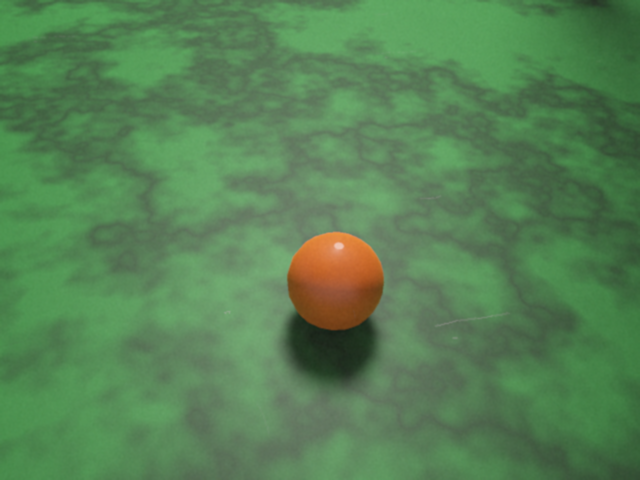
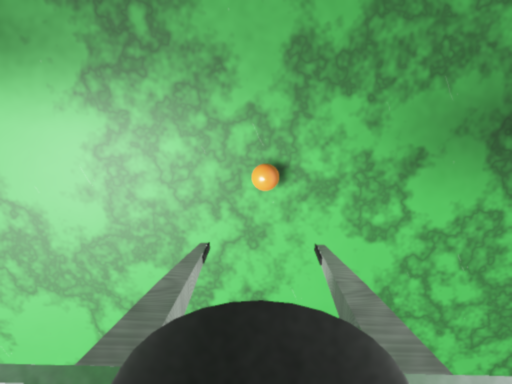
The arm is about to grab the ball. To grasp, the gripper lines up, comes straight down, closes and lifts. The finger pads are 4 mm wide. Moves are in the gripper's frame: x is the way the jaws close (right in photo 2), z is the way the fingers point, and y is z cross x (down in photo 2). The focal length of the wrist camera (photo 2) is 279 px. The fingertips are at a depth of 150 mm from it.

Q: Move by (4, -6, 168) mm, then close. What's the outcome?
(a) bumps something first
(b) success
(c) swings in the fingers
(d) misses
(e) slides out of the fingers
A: b

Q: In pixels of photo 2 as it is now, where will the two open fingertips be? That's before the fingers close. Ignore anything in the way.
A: (241, 176) and (291, 176)

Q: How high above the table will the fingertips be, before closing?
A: 13 mm

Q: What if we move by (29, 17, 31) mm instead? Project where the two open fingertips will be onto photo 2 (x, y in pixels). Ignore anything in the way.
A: (263, 249) and (348, 251)

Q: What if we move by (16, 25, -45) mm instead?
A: (230, 352) and (369, 355)

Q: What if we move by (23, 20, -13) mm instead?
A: (252, 293) and (362, 295)
